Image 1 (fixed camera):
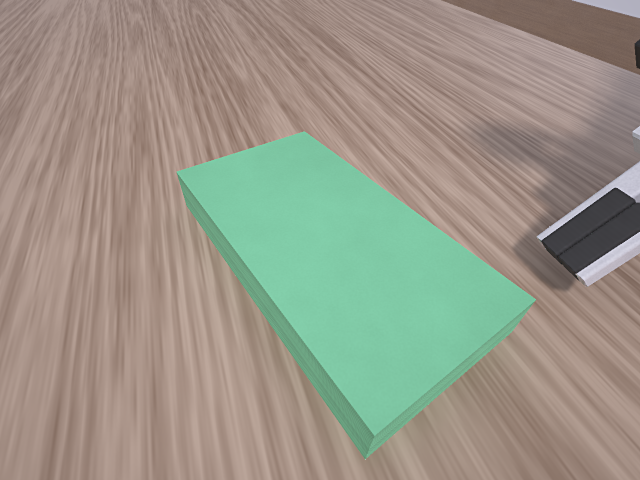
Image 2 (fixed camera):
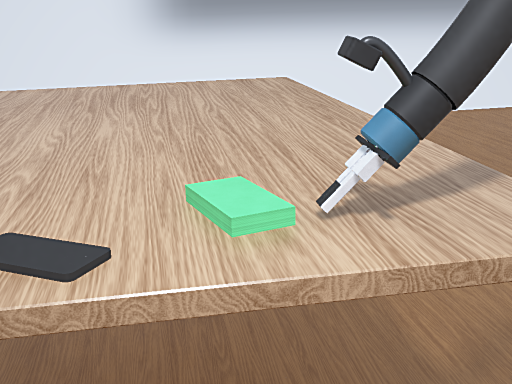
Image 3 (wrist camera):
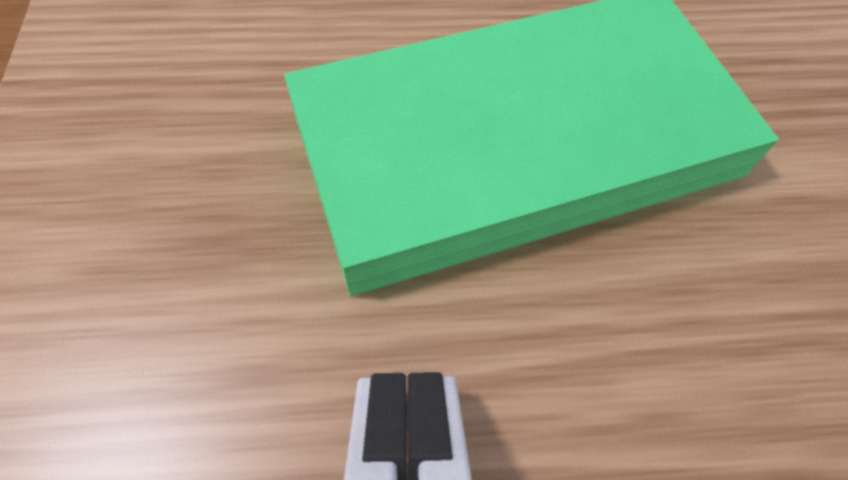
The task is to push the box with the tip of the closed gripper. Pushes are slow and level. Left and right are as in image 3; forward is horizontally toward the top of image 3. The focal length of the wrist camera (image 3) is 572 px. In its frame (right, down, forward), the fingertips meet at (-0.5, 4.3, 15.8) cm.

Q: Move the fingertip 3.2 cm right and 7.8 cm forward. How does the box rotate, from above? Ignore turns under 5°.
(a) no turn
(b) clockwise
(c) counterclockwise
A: b

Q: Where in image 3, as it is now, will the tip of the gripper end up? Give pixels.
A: (504, 162)
